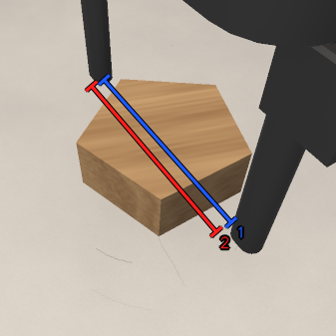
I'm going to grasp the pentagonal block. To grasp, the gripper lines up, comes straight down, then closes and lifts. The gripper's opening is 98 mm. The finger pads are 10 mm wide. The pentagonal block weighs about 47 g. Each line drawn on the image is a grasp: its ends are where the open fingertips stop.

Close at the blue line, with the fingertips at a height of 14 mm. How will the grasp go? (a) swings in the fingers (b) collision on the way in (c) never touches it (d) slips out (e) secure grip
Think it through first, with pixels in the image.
Open fingertips: (104, 79) and (231, 222)
Way in: clear.
The fingers overlap it by 11 mm from their tips.
Width at the pads: 65 mm
Once gripped, the pads press on it about 5° from head-on.
Weight: about 47 g
Center of mass: (164, 148), 3 mm horizontally from the middle of where it's gripped
The pads can hold that.
Answer: e
